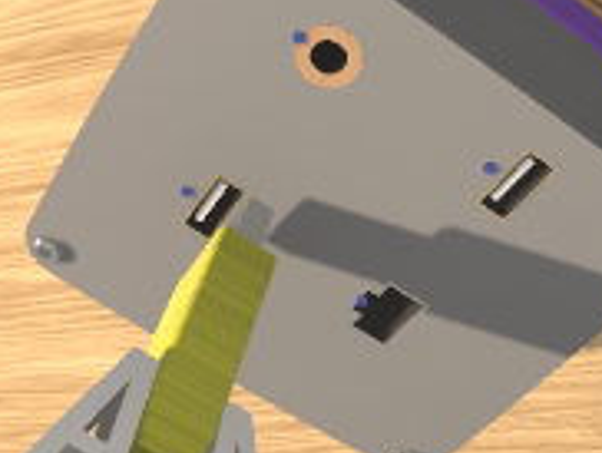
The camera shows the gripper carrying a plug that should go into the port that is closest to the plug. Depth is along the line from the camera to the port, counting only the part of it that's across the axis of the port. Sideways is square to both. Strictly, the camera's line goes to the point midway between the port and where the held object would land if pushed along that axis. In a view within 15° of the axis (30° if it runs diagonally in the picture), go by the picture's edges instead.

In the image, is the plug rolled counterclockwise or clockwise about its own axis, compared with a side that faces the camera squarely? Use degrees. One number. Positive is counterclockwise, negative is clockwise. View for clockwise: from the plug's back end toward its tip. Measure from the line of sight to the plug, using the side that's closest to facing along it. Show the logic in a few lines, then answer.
Across its tip, its midline runs from (234, 217) to (257, 232)
Square to the camera, that would run from (233, 219) to (258, 230)
So it's rolled about 12° clockwise
So: -12
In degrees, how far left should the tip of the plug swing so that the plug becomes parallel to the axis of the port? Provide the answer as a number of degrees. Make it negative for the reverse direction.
1
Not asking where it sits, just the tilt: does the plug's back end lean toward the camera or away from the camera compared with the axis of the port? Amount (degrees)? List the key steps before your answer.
Tip at (246, 224)
30 mm back along its center line: (192, 353)
If it were straight, that would be at (197, 350)
The difference has a component of 5.3 px away from the camera
At about 4.77 px/mm, that's 5.3 / 4.77 = 1.1 mm
Its back end leans asin(1.1 / 30) = 2° that way, so its tip points toward the camera
So: 2° away
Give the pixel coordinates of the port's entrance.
(213, 208)
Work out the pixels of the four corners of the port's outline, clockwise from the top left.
(218, 175), (244, 192), (209, 238), (184, 223)
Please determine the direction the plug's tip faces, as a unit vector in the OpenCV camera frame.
[0.07, -0.59, 0.80]
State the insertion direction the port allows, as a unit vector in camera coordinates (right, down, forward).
[0.05, -0.57, 0.82]
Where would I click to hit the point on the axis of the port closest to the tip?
(207, 221)
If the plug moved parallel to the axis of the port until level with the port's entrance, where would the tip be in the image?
(251, 211)
